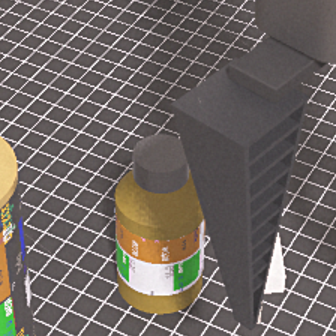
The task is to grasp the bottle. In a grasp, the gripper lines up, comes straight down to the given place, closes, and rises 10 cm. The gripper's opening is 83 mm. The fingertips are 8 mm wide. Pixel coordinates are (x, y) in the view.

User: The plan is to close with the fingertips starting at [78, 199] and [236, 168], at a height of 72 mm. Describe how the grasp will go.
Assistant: It's held firmly, and lifts cleanly.
